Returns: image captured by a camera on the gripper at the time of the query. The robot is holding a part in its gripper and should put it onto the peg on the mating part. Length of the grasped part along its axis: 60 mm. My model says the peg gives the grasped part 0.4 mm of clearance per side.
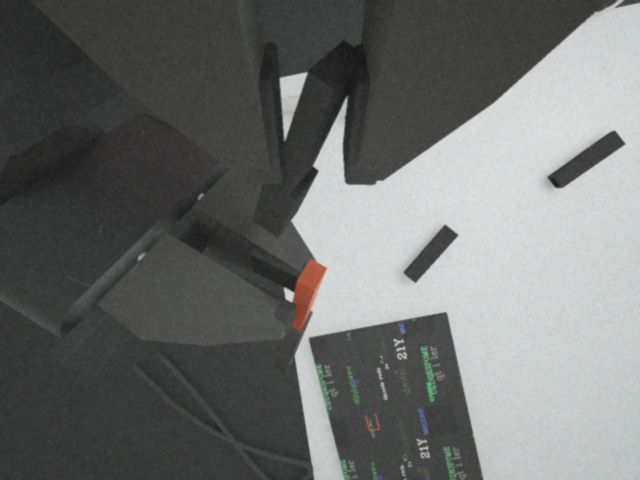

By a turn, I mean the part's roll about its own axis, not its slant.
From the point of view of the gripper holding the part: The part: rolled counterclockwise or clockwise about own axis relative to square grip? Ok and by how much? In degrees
clockwise, 30°
